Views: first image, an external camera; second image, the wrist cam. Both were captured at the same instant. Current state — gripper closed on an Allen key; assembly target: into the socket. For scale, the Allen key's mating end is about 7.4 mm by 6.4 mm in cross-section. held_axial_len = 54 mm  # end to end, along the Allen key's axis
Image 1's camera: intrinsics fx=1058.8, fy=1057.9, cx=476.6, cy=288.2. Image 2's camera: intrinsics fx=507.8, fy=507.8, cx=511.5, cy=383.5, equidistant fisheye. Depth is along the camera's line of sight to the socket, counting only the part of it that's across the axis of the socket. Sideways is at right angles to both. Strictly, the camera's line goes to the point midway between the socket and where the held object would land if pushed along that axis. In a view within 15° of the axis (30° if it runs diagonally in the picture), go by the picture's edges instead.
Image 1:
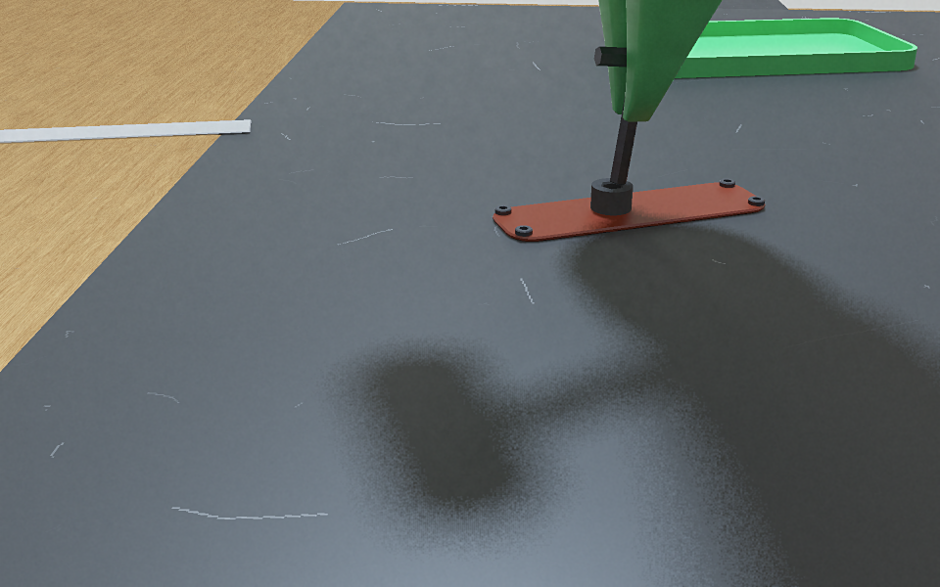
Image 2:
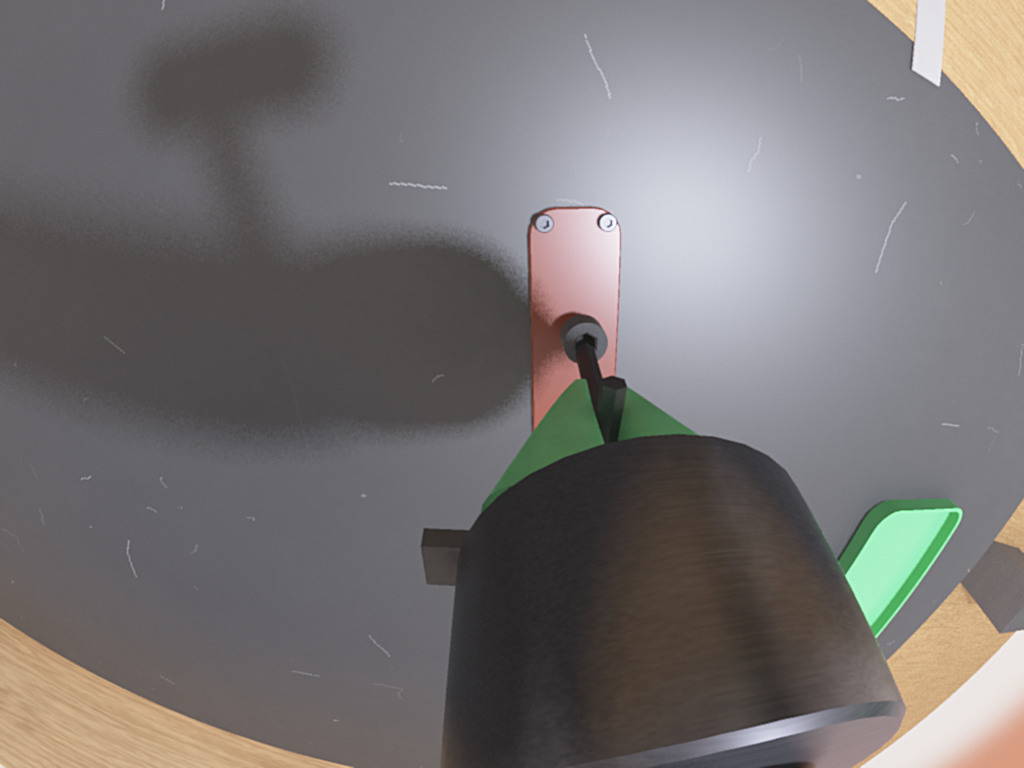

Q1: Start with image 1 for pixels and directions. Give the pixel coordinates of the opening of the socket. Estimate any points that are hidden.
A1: (612, 185)

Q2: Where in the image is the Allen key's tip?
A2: (618, 181)

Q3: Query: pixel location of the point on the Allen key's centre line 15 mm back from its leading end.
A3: (624, 146)

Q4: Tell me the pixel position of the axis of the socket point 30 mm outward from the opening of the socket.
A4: (616, 112)

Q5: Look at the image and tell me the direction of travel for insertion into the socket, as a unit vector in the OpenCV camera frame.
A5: [0.00, 0.90, 0.43]

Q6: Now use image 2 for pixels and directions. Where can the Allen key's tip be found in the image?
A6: (584, 351)

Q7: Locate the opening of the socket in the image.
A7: (585, 344)

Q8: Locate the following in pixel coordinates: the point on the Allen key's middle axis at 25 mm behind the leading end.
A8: (593, 387)

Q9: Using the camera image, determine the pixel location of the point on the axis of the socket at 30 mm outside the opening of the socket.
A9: (602, 379)

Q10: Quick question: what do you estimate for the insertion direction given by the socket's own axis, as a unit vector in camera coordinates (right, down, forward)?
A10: [-0.04, -0.44, 0.90]

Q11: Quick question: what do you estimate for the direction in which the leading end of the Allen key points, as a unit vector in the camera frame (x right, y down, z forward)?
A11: [0.00, -0.53, 0.85]

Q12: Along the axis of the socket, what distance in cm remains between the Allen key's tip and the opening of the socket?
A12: 0.1 cm

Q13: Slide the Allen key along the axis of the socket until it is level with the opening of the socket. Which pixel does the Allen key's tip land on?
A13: (583, 349)

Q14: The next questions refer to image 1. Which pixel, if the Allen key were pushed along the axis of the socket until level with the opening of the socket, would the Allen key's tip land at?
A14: (617, 185)

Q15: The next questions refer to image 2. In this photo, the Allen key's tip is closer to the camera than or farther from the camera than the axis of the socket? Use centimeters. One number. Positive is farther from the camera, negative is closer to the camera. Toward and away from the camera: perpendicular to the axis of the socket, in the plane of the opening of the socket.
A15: +0.2

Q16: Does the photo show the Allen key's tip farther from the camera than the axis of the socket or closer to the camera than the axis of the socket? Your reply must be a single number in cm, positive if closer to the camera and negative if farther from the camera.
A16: -0.2

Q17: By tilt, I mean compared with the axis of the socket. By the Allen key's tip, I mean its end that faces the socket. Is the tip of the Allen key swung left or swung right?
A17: It's swung right.

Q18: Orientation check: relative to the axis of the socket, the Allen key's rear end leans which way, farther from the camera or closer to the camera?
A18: farther

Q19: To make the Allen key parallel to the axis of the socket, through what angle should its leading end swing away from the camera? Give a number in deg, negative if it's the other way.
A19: +4

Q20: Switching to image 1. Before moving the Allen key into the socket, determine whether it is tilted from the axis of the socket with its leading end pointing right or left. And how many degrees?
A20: 6° left

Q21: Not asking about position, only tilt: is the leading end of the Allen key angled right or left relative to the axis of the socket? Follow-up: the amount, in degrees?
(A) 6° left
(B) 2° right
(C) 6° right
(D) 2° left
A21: A
